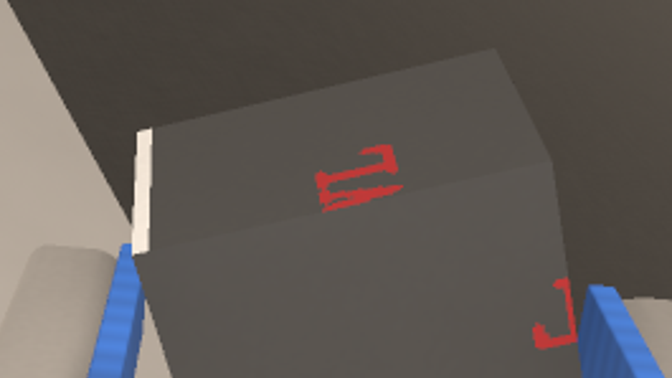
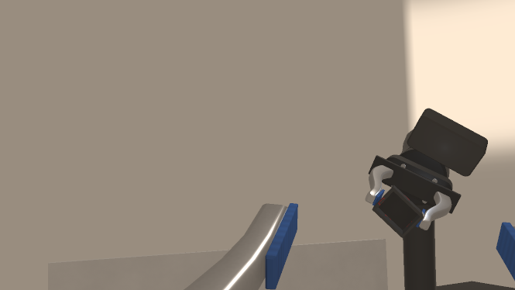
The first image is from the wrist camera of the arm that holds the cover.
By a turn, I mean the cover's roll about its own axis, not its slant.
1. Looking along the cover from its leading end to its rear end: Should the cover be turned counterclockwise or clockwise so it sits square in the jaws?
Counterclockwise
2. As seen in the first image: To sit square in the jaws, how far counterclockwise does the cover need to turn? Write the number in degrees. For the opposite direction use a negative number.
-18
